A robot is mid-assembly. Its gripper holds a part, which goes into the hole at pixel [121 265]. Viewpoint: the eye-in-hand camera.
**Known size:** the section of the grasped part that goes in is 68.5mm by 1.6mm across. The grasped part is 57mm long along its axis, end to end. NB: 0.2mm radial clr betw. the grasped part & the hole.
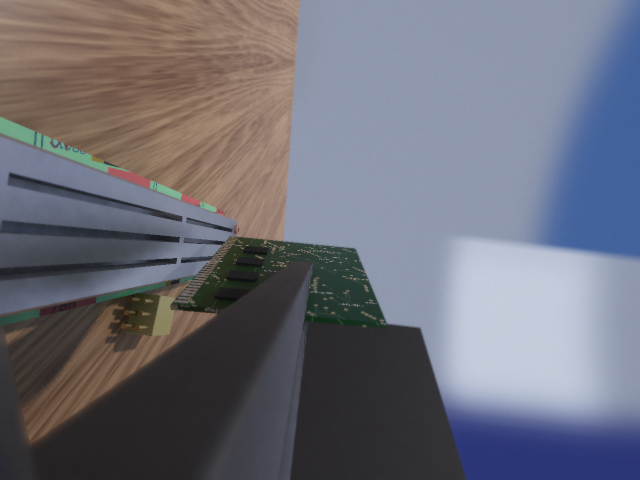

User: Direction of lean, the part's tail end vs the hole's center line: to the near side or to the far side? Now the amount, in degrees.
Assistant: 2° to the far side

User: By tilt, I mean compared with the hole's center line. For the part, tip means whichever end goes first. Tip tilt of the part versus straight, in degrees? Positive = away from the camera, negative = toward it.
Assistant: -2°

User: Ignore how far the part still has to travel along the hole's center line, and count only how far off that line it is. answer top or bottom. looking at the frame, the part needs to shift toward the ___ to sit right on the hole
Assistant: bottom

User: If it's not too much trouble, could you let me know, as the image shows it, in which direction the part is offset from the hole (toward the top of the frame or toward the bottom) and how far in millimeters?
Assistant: Toward the top of the frame, 4 mm

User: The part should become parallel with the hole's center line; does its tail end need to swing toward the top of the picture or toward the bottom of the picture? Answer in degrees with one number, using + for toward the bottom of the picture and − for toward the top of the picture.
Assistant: 1

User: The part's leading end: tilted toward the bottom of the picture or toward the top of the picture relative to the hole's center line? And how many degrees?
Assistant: 1° down

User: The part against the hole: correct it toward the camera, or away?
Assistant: toward the camera

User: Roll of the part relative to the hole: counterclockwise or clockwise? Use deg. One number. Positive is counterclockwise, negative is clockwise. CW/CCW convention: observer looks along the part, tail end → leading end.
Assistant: 17
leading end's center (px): [208, 263]
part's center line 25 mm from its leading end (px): [278, 269]
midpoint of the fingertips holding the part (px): [303, 269]
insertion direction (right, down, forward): [-0.99, -0.12, -0.01]
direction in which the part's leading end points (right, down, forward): [-0.99, -0.10, -0.05]
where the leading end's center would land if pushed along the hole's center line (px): [178, 259]
